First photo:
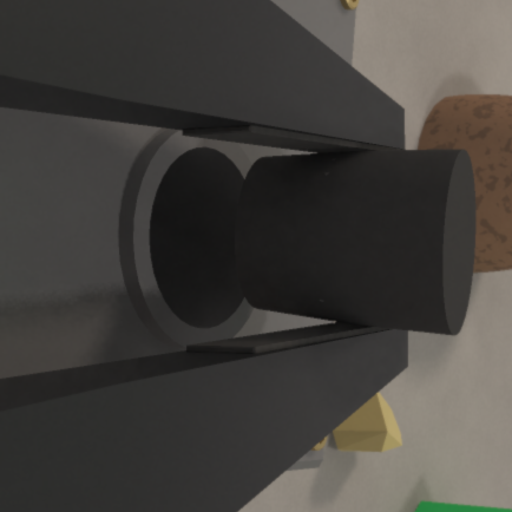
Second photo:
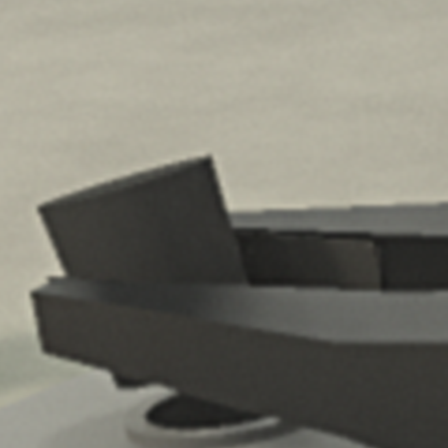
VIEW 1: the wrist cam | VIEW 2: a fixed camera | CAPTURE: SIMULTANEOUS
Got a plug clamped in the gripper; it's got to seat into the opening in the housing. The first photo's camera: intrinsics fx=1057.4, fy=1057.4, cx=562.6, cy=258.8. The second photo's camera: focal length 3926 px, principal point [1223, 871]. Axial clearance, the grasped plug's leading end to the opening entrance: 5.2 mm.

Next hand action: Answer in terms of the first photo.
Tilt the plug's tail end 3° toward the top of the picture and 12° toward the viewer, pivoting on its leading end. Move the plug 0.7 mm toward the bottom of the picture and 5.2 mm toward the viewer. Then guide it straight in.
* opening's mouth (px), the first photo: [207, 237]
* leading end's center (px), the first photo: [264, 232]
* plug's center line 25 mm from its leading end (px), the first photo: [447, 241]
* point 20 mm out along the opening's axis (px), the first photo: [345, 238]
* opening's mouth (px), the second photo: [230, 402]
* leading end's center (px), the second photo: [189, 367]
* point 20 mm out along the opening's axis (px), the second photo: [201, 264]
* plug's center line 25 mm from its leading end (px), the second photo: [129, 194]
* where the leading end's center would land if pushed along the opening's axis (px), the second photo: [197, 403]
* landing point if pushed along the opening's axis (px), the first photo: [230, 232]
